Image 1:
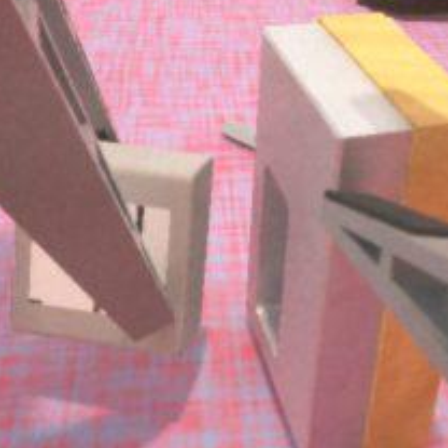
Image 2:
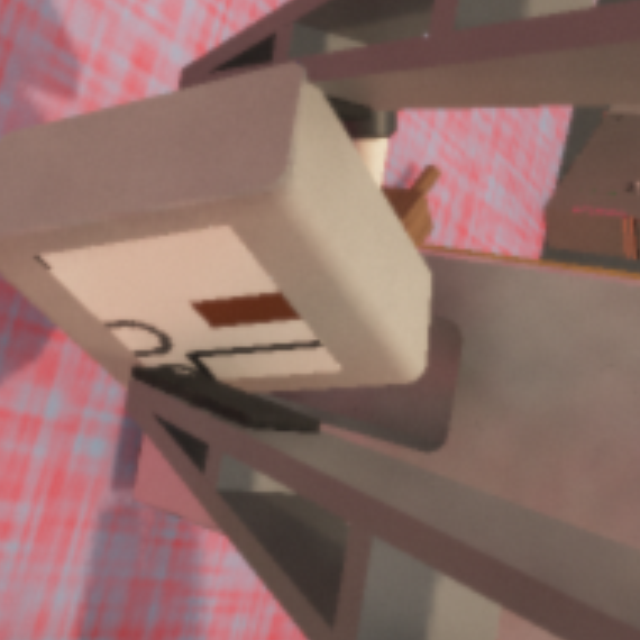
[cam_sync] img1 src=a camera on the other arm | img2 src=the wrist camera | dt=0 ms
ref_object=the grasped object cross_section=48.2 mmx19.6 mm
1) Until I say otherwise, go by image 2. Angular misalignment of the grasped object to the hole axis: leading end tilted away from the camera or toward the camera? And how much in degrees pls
away, 3 deg
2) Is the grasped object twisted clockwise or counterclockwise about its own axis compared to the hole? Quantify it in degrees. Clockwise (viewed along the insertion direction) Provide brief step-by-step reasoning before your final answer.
Across its leading end, its midline runs from (143, 347) to (426, 321)
Matched to the hole, that would run from (158, 309) to (415, 367)
So it's rolled about 17° counterclockwise
So: counterclockwise, 17 deg
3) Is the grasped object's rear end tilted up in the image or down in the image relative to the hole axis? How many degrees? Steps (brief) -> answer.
Leading end at (273, 335)
30 mm back along its center line: (178, 221)
If it were straight, that would be at (148, 327)
The difference has a component of 108.2 px up in the image
At about 7.6 px/mm, that's 108.2 / 7.6 = 14.2 mm
Its rear end leans asin(14.2 / 30) = 28° that way, so its leading end points down in the image
So: up, 28 deg
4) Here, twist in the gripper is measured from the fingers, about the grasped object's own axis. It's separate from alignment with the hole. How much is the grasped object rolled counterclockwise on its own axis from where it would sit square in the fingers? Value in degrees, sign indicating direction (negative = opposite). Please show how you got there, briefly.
Across its leading end, its midline runs from (143, 347) to (426, 321)
Square in the fingers, that would run from (158, 308) to (415, 368)
So it's rolled about 18° counterclockwise
So: 18
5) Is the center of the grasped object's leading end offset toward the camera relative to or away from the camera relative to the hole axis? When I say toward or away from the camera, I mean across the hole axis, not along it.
toward
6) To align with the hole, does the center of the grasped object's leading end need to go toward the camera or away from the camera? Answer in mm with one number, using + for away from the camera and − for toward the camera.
3.7
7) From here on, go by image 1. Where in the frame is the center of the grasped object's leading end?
(197, 254)
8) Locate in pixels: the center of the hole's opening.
(270, 261)
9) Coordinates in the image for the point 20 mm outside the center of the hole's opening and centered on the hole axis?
(194, 274)
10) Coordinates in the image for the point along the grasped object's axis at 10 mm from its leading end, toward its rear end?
(159, 249)
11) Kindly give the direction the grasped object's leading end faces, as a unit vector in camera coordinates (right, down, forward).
[0.99, 0.11, -0.10]
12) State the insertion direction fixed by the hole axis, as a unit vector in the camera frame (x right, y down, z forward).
[0.93, -0.07, 0.35]
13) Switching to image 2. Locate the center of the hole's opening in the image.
(314, 356)
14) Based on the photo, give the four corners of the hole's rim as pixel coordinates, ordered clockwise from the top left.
(207, 272), (466, 321), (444, 458), (188, 385)
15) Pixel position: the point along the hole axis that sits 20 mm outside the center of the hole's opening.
(247, 353)
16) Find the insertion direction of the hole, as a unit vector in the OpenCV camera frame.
[0.65, 0.13, 0.75]
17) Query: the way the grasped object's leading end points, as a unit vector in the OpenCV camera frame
[0.51, 0.59, 0.63]
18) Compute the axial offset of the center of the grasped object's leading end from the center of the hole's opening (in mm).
18.5 mm
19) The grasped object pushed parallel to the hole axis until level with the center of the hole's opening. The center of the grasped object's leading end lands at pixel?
(334, 339)
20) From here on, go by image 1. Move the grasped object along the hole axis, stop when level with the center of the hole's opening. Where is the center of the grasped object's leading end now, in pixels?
(267, 243)
